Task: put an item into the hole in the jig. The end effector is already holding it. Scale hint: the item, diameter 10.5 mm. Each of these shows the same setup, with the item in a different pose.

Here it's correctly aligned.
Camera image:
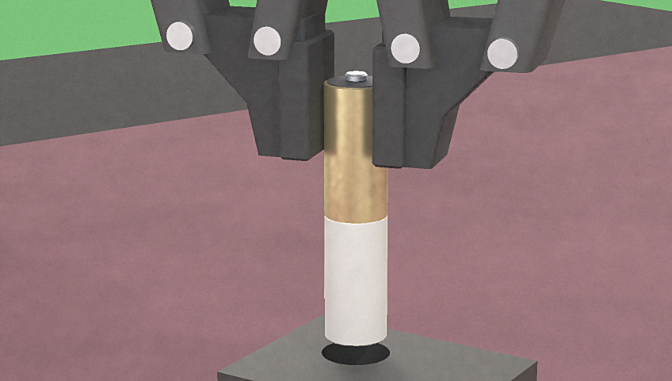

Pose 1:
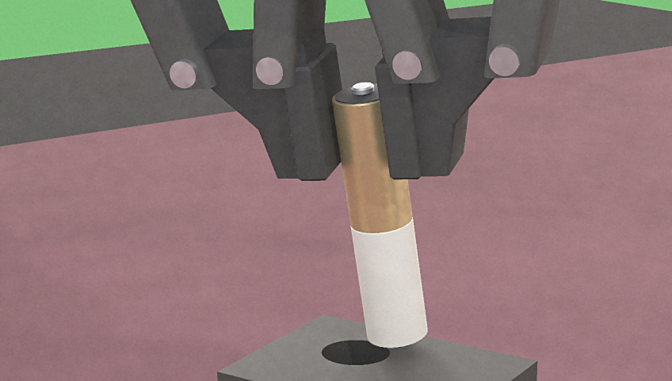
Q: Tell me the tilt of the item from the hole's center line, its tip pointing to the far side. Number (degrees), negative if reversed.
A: 6
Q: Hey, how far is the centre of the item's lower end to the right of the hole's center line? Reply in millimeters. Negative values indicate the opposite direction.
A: 7.1
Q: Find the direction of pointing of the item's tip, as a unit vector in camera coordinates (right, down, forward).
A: [0.14, 0.92, 0.36]

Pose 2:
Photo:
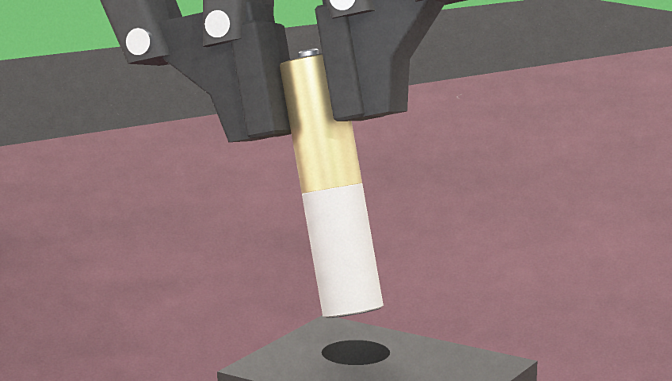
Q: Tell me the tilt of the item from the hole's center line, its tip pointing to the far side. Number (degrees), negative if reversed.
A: -16
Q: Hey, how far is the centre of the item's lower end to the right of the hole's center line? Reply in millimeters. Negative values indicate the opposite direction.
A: -0.4
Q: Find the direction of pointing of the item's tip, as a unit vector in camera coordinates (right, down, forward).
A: [0.17, 0.99, -0.01]

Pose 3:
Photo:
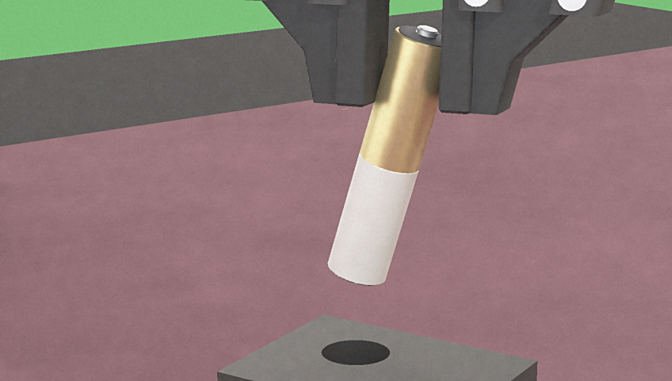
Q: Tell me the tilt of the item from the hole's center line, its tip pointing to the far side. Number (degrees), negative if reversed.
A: 5
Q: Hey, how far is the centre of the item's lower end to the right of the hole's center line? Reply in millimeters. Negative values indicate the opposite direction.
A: 0.1
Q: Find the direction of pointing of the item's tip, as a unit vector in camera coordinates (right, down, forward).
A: [-0.26, 0.90, 0.34]

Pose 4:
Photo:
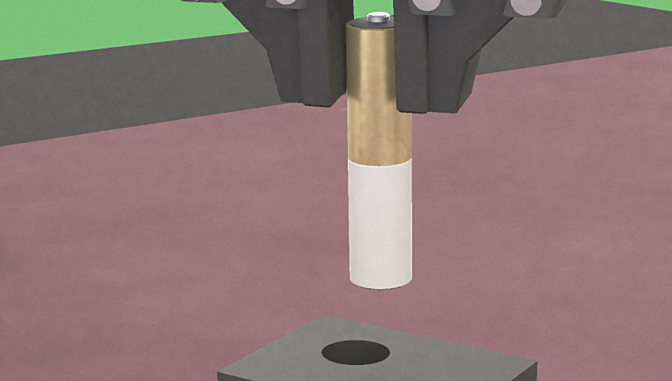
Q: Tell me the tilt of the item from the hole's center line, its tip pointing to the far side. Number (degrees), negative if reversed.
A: 2
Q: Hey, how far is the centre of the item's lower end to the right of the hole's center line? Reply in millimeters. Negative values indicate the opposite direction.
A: 4.2
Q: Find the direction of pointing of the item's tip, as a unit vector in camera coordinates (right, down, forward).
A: [0.02, 0.95, 0.30]

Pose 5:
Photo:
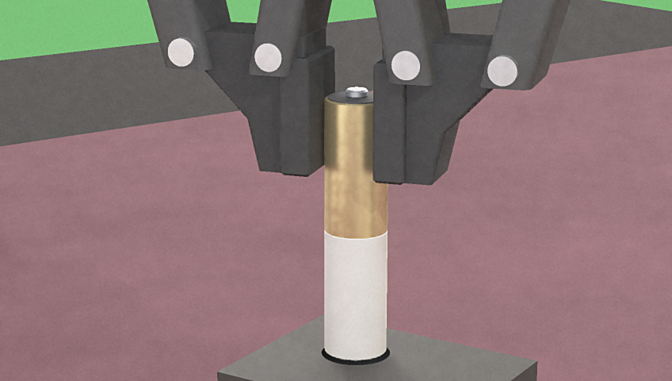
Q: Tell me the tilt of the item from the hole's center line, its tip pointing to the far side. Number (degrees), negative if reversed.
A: 0
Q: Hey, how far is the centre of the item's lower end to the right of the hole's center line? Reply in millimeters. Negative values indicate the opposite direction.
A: -0.1
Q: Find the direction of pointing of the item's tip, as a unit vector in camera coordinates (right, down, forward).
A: [0.00, 0.96, 0.26]

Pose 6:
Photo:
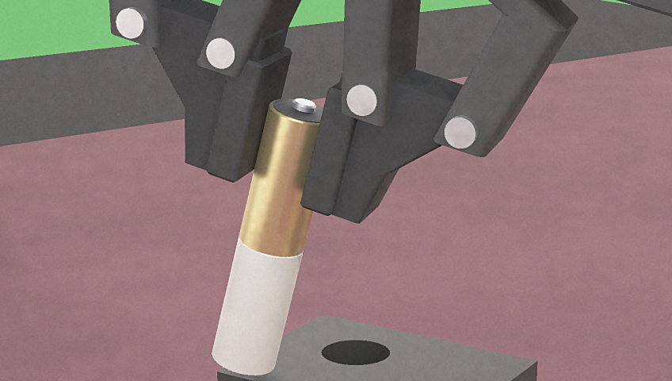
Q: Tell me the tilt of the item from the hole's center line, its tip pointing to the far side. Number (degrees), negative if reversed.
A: 6
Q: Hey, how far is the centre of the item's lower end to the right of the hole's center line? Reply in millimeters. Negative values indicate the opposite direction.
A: -18.8
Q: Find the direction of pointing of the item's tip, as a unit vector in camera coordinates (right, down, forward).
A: [-0.23, 0.91, 0.34]

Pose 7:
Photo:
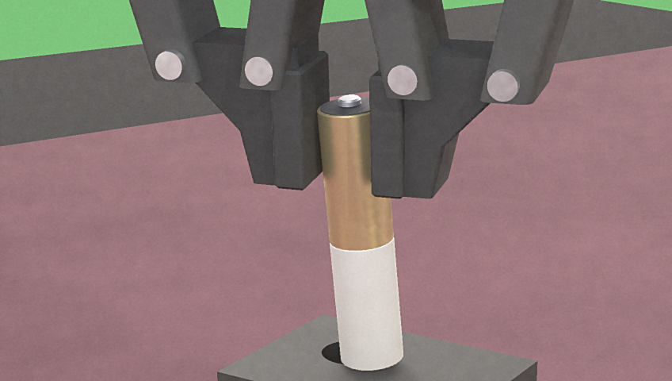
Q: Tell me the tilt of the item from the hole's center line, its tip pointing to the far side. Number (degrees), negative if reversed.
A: 4
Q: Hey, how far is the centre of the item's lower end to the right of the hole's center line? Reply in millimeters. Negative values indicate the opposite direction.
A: 2.8
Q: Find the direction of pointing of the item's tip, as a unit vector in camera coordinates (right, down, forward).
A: [0.09, 0.94, 0.33]
